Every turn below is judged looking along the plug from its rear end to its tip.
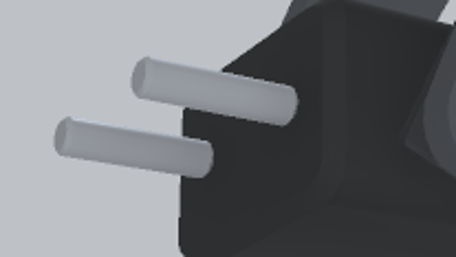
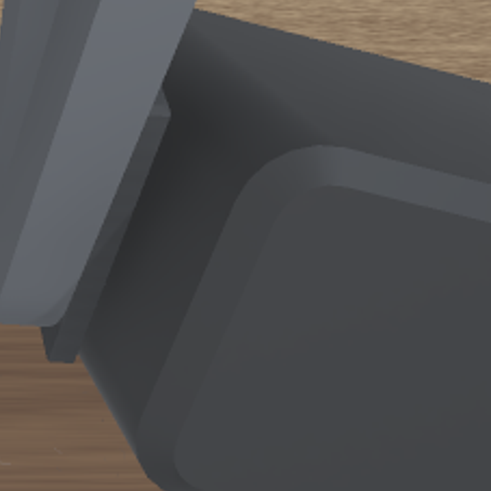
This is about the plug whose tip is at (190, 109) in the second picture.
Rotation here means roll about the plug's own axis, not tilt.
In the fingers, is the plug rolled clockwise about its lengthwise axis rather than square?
yes
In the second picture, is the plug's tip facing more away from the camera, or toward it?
away
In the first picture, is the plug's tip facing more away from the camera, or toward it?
toward
